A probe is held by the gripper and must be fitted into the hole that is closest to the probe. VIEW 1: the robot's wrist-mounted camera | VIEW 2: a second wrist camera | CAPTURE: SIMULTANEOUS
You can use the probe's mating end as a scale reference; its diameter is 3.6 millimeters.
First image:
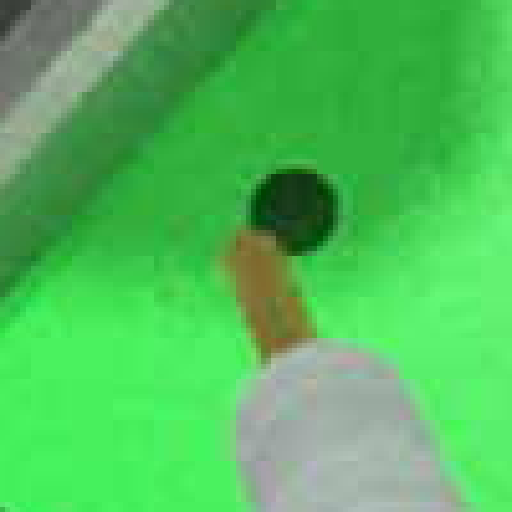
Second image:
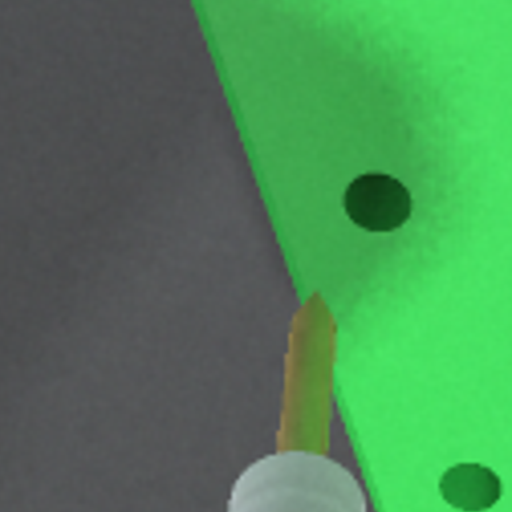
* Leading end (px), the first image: [241, 231]
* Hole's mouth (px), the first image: [293, 212]
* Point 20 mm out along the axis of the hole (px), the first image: [298, 315]
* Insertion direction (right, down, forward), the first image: [0.12, -0.50, 0.86]
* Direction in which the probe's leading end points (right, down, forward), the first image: [-0.02, -0.52, 0.86]
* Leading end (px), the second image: [316, 293]
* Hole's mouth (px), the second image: [377, 202]
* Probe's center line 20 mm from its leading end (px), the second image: [304, 426]
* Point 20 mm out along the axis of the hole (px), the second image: [348, 343]
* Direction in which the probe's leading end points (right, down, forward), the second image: [0.01, -0.60, 0.80]
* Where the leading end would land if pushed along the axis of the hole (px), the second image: [334, 217]
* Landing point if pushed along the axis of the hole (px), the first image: [241, 178]
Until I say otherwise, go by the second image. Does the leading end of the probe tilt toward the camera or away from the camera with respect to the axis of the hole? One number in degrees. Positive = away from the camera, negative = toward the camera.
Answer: 6.7
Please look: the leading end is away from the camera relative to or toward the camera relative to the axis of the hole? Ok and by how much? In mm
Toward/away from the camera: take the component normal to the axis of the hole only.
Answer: 2.3 mm away
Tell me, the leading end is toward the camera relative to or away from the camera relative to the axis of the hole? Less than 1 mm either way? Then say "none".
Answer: Away
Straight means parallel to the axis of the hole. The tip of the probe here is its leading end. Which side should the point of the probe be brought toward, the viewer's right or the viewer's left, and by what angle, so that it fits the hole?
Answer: The viewer's right, 4.0°
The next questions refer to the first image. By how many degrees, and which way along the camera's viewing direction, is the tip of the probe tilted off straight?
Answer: 1.8° toward the camera
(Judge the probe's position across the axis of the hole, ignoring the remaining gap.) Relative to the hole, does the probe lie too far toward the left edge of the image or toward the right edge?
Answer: It lies too far toward the left edge.
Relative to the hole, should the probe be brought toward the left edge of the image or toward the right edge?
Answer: It should be brought toward the right edge.
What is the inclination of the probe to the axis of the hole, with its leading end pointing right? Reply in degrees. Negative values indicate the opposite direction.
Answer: -7.5
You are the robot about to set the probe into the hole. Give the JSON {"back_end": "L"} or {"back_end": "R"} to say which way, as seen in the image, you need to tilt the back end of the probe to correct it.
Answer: {"back_end": "L"}
